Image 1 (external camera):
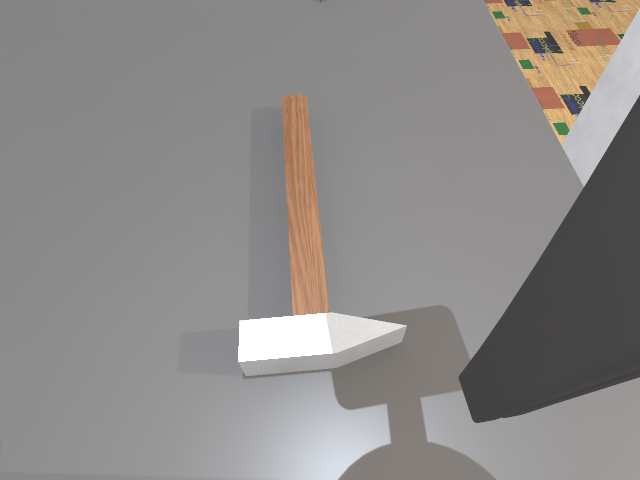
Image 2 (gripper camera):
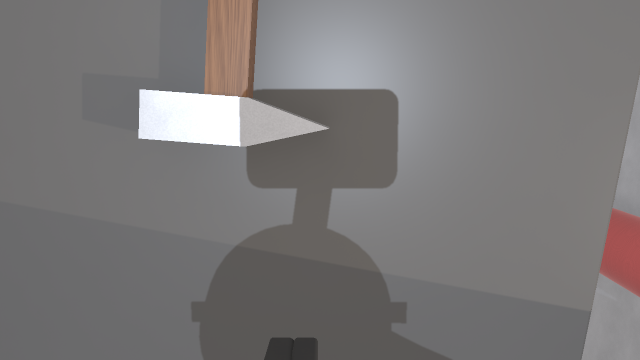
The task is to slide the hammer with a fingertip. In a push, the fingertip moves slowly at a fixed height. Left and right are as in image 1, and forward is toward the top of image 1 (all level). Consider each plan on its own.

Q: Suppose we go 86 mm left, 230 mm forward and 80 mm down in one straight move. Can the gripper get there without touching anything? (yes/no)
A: yes

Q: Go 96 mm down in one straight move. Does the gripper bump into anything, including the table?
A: No

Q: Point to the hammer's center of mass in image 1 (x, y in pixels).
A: [306, 318]
